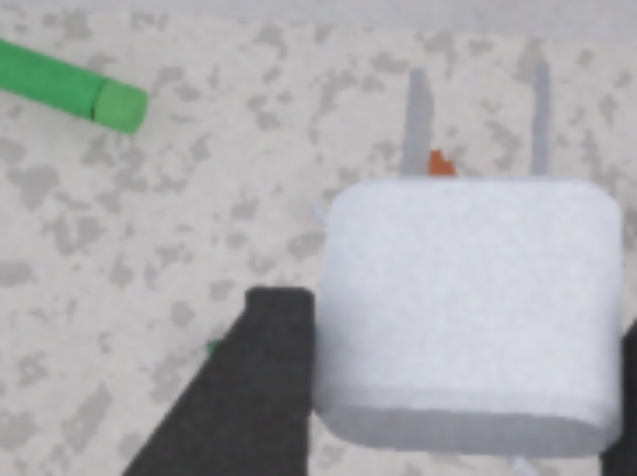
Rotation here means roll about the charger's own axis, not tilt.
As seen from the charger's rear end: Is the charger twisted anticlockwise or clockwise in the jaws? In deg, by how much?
15° anticlockwise
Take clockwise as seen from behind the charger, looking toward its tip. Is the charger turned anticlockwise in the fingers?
Yes
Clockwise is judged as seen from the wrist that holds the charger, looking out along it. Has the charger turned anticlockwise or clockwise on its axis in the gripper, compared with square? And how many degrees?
15° anticlockwise
